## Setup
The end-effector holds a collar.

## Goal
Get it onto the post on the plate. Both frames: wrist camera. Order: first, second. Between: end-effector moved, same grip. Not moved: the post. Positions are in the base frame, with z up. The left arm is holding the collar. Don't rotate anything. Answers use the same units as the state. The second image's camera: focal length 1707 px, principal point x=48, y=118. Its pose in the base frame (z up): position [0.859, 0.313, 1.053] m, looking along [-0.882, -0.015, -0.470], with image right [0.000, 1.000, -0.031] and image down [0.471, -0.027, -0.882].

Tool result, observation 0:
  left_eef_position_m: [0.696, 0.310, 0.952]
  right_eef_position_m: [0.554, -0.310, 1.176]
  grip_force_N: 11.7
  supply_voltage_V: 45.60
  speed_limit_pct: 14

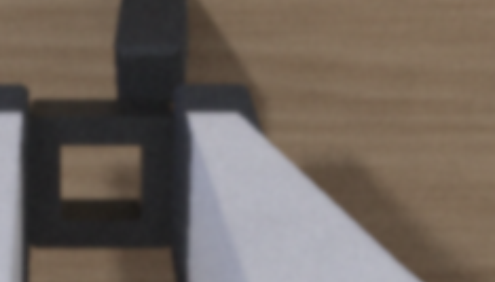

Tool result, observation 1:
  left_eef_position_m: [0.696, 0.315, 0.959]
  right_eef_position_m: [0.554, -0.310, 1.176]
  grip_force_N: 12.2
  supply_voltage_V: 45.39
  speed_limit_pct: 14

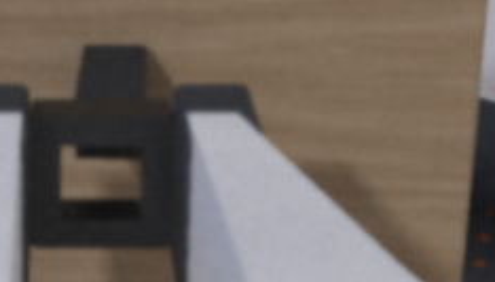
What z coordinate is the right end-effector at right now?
1.176

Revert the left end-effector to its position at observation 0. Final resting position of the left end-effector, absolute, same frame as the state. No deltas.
[0.696, 0.310, 0.952]

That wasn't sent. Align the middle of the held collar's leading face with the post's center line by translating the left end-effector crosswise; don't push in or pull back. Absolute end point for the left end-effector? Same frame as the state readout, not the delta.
[0.696, 0.315, 0.960]
